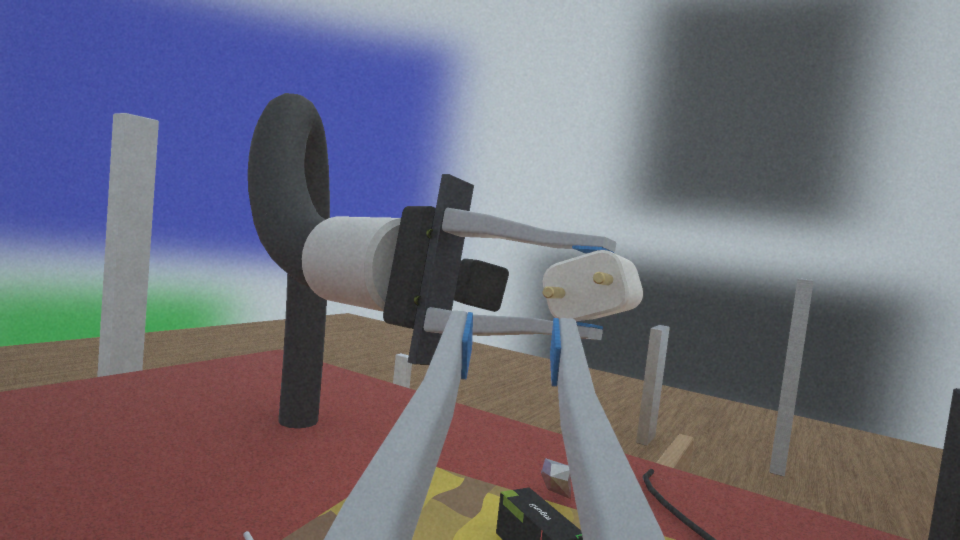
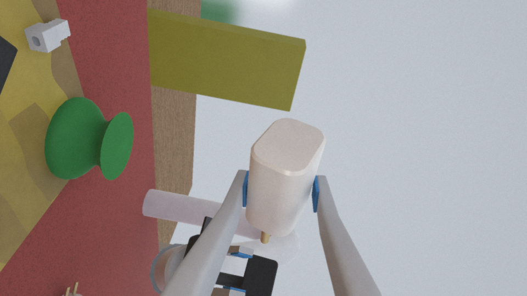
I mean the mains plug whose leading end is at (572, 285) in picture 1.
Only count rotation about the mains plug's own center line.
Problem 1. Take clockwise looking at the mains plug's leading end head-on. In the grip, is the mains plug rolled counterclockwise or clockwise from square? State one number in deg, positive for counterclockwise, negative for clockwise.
23.5
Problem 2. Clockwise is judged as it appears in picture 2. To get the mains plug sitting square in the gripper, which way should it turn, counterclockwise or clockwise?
Counterclockwise
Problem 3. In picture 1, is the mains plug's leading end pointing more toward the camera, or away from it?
Toward
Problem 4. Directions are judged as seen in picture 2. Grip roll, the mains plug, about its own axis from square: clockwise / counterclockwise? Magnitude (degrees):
Clockwise, 23.5 degrees
